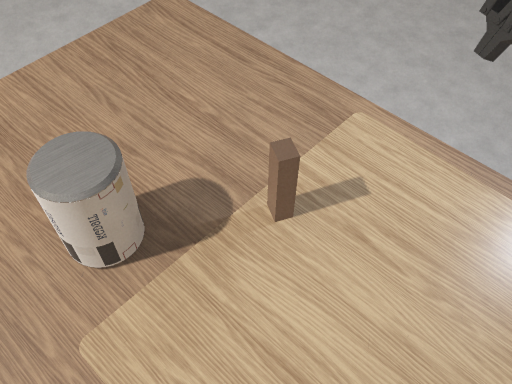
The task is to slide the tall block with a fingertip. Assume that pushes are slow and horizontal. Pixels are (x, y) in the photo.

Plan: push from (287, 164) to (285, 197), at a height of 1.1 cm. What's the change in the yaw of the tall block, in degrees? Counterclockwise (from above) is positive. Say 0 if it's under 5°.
-13
